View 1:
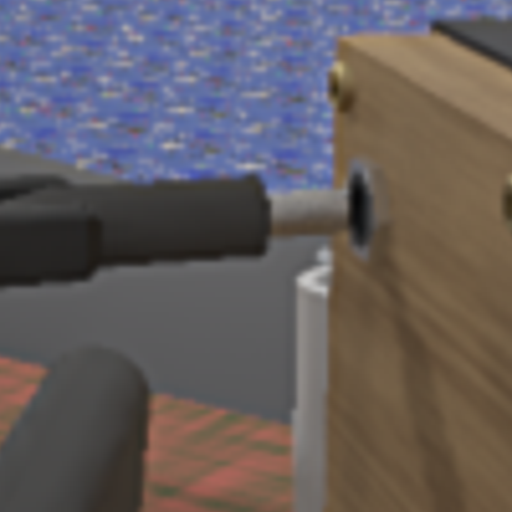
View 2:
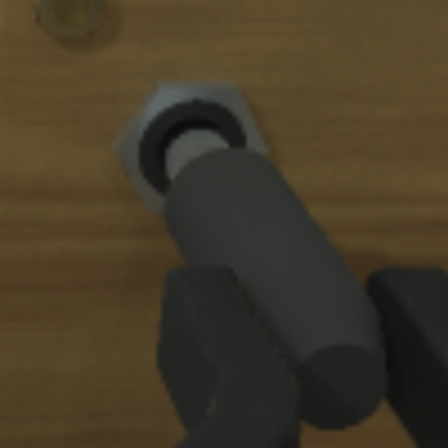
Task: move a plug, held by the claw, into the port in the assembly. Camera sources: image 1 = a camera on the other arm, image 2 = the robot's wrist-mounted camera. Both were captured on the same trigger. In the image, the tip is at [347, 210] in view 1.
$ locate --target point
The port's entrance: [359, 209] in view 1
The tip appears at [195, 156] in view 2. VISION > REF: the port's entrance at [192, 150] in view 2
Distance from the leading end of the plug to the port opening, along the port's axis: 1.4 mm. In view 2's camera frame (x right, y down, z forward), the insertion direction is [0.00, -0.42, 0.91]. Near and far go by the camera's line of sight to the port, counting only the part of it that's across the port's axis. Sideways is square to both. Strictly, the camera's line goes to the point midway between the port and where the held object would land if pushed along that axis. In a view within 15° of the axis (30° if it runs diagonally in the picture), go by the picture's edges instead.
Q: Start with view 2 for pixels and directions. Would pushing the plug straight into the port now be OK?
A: Yes. It's lined up and straight, so push it straight in.

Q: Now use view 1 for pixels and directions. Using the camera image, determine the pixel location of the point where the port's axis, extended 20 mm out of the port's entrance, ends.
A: [197, 219]

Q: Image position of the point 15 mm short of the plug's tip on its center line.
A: [226, 217]

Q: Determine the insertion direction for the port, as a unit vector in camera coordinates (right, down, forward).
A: [0.94, -0.10, 0.33]

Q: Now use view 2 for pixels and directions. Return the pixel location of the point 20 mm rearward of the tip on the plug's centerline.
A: [252, 248]

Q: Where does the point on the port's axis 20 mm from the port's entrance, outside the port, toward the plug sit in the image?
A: [248, 241]

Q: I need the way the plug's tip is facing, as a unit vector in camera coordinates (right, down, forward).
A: [0.00, -0.42, 0.91]

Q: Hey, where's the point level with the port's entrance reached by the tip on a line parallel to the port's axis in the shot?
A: [192, 150]

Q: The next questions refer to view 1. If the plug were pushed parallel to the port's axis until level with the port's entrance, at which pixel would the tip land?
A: [359, 209]
